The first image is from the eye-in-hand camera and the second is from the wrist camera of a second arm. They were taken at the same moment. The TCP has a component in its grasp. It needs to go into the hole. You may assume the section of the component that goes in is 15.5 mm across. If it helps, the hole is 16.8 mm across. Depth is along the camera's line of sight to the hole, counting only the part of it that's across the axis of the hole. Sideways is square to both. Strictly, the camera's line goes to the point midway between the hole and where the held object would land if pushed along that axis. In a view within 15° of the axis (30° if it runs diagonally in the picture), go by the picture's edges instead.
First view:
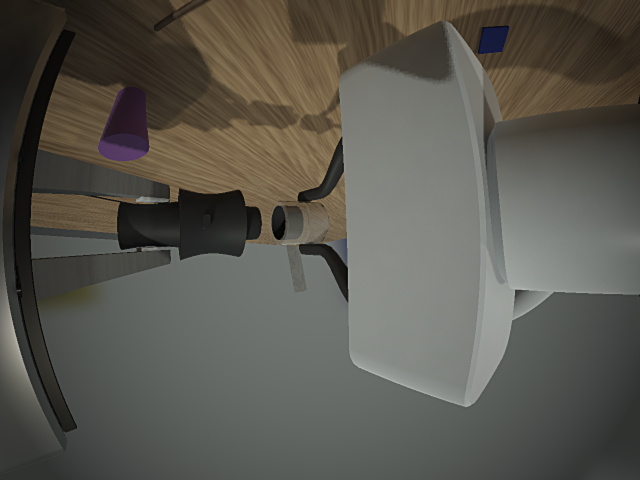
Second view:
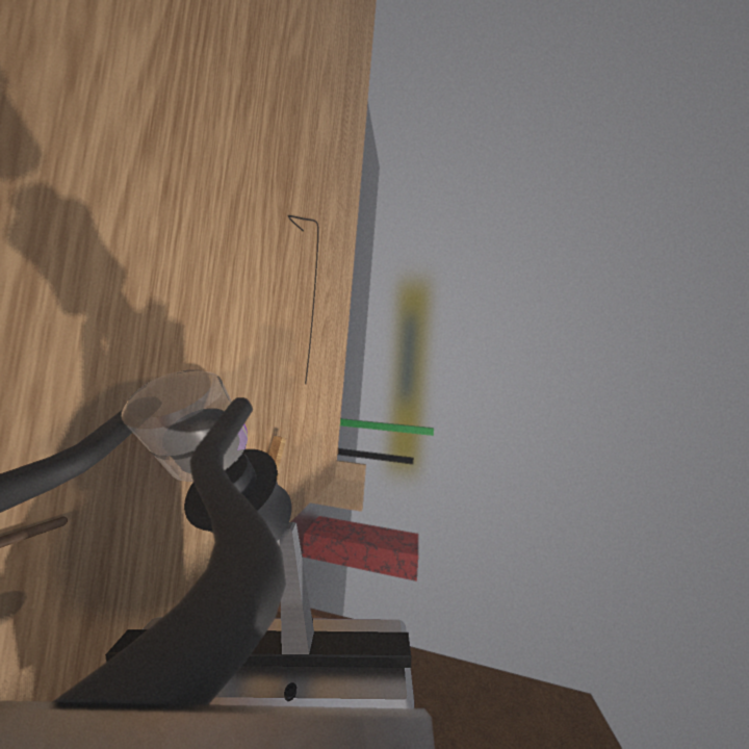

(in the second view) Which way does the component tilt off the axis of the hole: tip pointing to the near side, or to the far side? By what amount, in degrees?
0 degrees
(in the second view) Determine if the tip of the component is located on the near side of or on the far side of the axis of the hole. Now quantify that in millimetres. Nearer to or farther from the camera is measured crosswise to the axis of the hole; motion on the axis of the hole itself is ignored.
0 mm
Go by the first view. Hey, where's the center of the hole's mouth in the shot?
(278, 222)
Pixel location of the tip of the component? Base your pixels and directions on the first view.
(256, 222)
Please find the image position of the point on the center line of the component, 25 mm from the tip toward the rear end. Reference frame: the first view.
(203, 223)
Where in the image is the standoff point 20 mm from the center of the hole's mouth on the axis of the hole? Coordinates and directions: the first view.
(238, 223)
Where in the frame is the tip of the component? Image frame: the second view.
(223, 469)
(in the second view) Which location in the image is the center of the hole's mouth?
(210, 449)
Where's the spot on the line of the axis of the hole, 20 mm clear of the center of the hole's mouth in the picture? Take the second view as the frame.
(232, 483)
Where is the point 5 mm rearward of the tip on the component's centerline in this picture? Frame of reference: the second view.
(229, 477)
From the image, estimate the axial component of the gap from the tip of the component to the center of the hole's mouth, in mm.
11
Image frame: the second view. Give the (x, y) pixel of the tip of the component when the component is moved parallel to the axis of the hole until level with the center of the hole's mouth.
(210, 449)
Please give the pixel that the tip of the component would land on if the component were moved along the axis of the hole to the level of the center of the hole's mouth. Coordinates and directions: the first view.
(278, 222)
